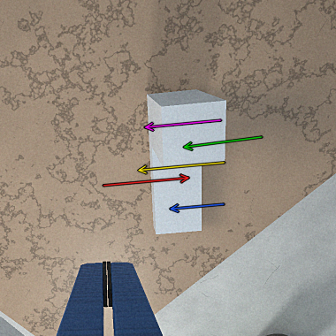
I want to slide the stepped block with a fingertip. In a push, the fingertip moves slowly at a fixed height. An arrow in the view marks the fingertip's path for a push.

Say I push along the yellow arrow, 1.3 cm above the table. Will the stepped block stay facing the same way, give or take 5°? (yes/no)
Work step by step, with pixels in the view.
The push goes from (224, 162) to (138, 170).
In the view, it goes mostly left.
The center of mass is at (179, 146). Projected to the push's height, it's at (175, 142).
The push's line passes below the center of mass.
Pushing left, below the center of mass, turns it clockwise.
Answer: no
